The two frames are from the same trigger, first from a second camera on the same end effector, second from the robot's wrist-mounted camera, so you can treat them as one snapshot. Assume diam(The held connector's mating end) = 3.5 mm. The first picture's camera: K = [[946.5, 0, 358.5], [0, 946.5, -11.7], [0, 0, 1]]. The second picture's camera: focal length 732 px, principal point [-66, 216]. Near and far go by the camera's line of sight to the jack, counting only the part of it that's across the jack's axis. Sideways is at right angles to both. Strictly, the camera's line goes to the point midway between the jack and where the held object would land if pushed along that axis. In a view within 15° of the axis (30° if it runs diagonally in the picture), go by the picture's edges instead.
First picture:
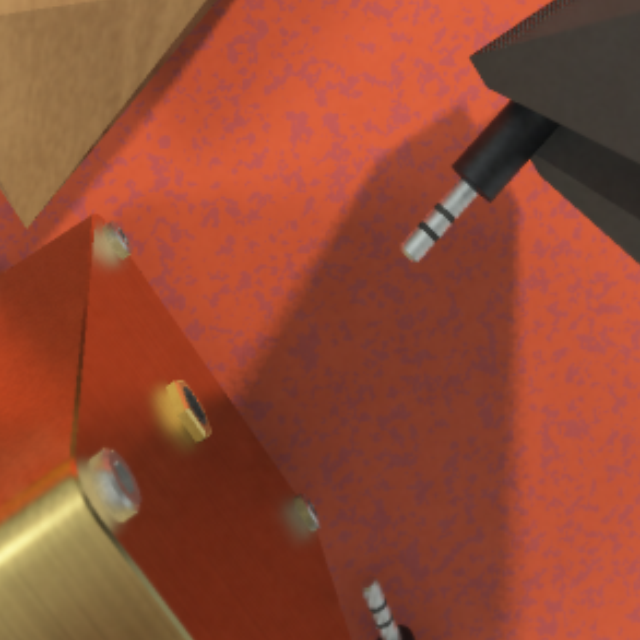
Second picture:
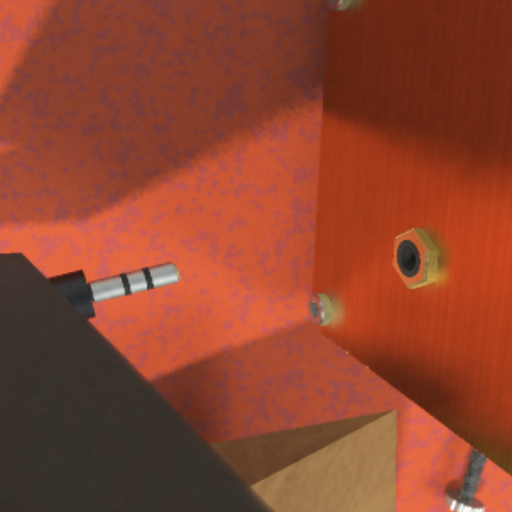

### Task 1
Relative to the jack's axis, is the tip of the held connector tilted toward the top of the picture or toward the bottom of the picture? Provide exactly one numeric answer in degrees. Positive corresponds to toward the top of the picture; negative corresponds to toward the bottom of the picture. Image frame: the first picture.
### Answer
-13
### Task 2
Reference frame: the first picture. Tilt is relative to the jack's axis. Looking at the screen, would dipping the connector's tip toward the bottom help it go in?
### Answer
No
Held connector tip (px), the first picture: [406, 256]
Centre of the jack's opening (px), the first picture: [195, 406]
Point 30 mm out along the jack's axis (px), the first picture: [374, 279]
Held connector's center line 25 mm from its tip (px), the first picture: [520, 128]
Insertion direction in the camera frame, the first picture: [-0.83, 0.53, -0.17]
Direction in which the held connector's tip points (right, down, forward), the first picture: [-0.68, 0.71, -0.17]
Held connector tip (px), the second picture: [177, 271]
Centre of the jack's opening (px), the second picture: [408, 258]
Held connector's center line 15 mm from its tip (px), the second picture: [82, 294]
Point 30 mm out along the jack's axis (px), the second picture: [213, 269]
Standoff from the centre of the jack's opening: 35.6 mm
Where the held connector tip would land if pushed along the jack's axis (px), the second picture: [408, 258]
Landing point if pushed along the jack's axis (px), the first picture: [195, 405]
